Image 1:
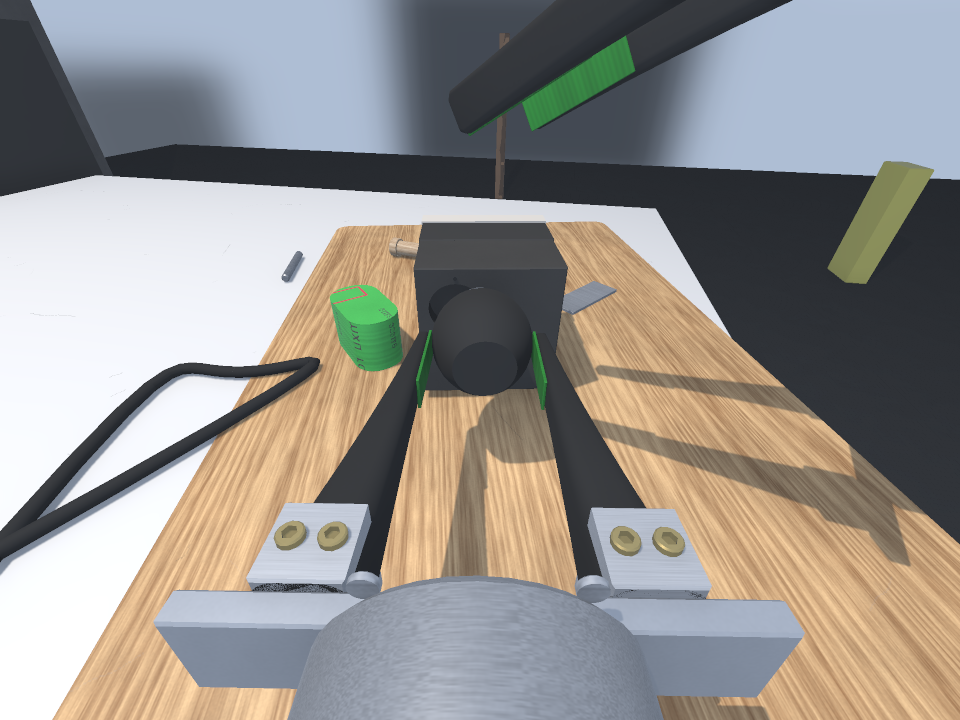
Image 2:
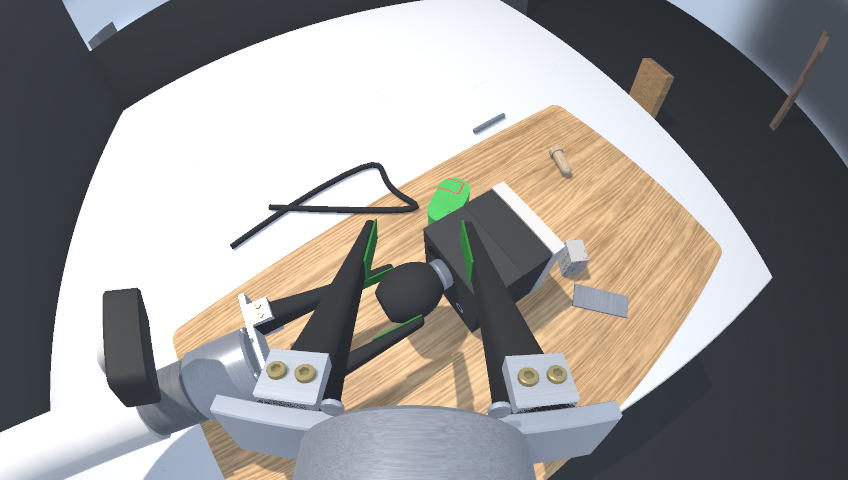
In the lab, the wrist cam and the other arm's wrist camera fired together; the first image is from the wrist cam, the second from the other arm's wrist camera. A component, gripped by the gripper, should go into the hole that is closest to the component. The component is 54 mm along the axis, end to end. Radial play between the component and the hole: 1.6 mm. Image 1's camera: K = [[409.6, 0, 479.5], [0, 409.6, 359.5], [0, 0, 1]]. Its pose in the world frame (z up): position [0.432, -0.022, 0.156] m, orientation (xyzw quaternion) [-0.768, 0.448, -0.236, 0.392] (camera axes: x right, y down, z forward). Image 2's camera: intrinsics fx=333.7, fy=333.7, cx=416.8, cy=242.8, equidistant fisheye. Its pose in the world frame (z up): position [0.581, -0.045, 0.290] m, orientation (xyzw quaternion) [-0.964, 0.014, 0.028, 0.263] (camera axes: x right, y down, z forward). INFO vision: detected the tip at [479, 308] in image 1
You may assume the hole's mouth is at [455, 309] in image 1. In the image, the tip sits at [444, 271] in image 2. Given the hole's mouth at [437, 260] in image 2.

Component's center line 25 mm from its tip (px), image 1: [481, 333]
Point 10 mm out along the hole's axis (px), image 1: [455, 319]
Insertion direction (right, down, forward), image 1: [-0.04, -0.58, 0.81]
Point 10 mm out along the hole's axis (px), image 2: [426, 266]
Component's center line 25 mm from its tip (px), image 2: [417, 287]
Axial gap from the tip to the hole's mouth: 1 mm
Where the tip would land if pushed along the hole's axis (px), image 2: [445, 271]
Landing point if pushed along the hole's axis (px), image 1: [479, 308]
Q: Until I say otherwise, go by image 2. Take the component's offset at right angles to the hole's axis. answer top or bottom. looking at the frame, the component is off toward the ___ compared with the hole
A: bottom
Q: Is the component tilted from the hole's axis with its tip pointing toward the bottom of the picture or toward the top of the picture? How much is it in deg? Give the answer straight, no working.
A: Down, 1 deg
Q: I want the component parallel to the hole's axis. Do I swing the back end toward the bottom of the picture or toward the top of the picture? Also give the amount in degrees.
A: Down, 1 deg
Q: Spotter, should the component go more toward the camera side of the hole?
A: No
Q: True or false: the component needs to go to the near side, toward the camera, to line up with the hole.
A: False
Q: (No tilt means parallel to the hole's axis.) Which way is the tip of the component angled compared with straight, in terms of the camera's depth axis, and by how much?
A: Away from the camera, 3°
